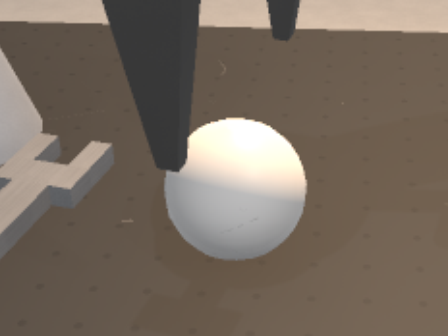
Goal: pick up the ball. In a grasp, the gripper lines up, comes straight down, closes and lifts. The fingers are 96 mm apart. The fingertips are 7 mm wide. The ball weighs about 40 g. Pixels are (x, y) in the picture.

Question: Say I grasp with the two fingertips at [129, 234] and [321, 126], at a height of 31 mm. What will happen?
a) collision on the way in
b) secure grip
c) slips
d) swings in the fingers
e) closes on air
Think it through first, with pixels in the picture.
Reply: Way in: clear.
The fingers overlap it by 19 mm from their tips.
Width at the pads: 48 mm
Once gripped, the pads press on it about 10° from head-on.
Weight: about 40 g
Center of mass: [235, 189], 1 mm horizontally from the middle of where it's gripped
The pads can hold that.
Answer: b
